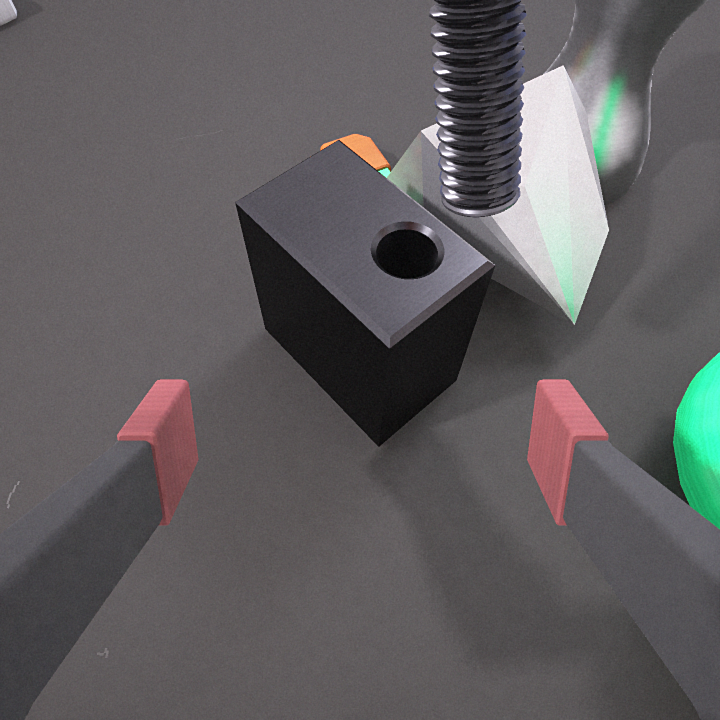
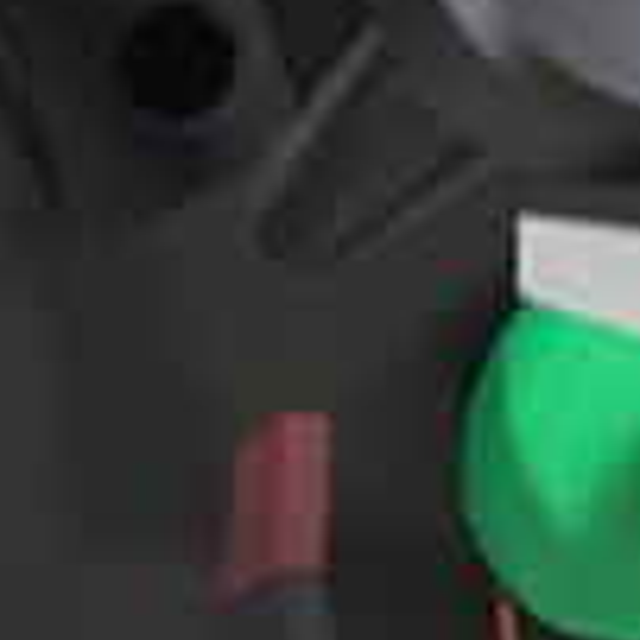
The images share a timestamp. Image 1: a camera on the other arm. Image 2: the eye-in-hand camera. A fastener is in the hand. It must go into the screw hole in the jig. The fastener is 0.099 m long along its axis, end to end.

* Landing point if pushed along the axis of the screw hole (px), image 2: [235, 176]
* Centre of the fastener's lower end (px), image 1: [479, 198]
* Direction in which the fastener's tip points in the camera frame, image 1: [0.15, 0.72, 0.68]
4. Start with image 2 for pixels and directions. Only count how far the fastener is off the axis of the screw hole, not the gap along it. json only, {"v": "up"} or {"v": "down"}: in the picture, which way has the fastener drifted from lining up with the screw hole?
{"v": "down"}
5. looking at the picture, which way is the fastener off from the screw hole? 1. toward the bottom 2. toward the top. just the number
1
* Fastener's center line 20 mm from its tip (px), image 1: [478, 97]
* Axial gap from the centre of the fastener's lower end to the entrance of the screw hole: 31.8 mm
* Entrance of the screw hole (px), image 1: [407, 249]
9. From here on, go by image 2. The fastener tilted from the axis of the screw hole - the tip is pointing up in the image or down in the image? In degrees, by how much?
19.7° down
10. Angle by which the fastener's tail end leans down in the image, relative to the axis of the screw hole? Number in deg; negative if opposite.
-19.7
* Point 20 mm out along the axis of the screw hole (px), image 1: [414, 193]
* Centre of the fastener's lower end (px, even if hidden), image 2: [300, 211]
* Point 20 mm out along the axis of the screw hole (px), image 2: [217, 74]
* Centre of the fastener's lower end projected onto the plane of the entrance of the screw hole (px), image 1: [455, 290]
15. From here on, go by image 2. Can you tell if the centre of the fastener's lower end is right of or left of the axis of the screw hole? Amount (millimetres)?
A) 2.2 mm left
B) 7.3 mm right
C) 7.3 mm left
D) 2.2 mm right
B
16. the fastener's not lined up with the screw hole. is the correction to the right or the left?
to the left
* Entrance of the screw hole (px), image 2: [183, 65]
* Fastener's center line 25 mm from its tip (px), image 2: [351, 166]
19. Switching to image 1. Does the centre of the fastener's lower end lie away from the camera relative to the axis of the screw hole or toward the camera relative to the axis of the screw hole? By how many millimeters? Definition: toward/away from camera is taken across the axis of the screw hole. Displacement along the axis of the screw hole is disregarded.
10.3 mm toward
